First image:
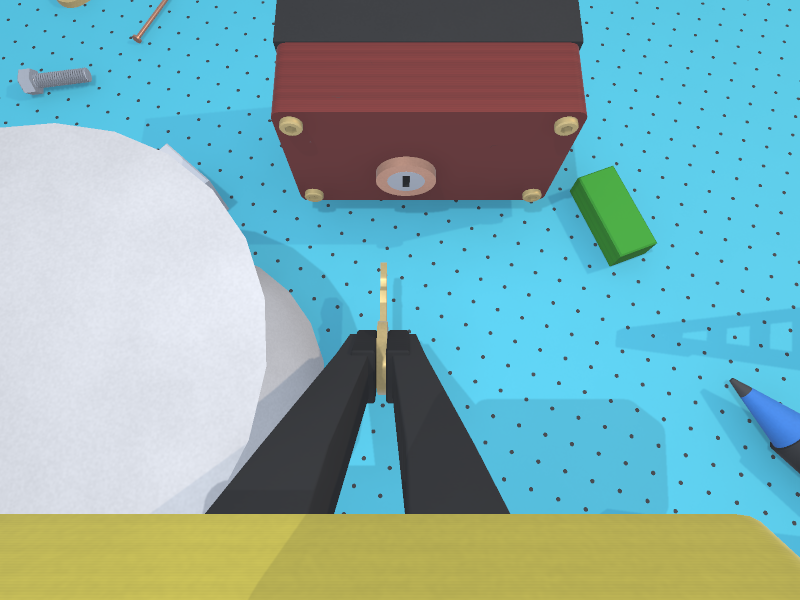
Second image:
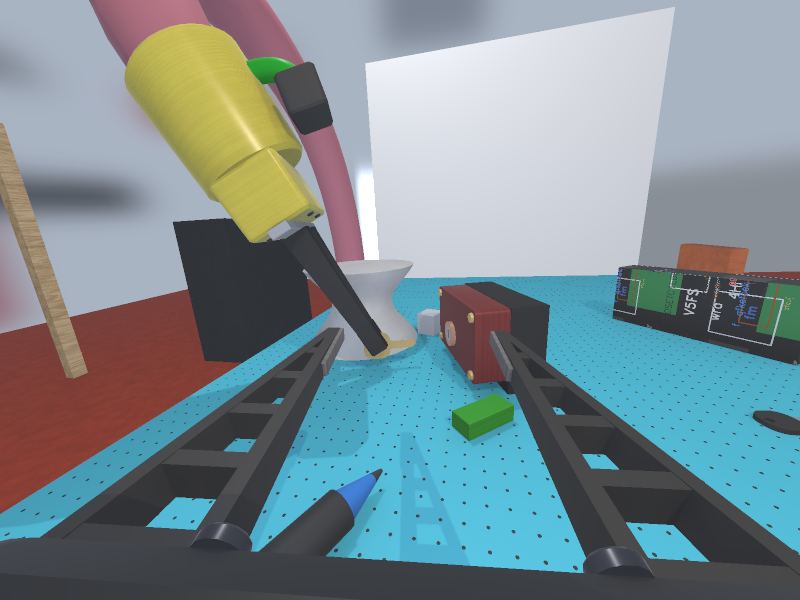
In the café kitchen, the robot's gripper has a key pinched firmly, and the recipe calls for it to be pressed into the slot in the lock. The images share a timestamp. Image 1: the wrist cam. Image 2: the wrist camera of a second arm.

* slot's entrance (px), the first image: x=406, y=181
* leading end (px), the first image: x=383, y=263
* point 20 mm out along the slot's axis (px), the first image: x=406, y=234
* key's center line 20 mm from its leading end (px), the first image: x=383, y=319
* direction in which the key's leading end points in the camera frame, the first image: [0.00, -0.96, 0.30]
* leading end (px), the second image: x=415, y=342
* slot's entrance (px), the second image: x=448, y=333
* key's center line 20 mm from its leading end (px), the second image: x=392, y=344
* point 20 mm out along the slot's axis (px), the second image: x=425, y=335
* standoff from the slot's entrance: 27.6 mm
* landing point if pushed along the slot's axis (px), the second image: x=445, y=339
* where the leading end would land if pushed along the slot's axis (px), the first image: x=384, y=192
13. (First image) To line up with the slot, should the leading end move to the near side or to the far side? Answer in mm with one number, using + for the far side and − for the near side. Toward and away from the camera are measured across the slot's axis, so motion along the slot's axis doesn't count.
-8.0
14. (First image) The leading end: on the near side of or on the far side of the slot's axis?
far side
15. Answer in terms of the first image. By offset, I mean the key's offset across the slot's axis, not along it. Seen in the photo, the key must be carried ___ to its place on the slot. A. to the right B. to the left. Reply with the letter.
A
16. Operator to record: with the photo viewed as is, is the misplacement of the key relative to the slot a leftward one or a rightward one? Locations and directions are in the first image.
Leftward
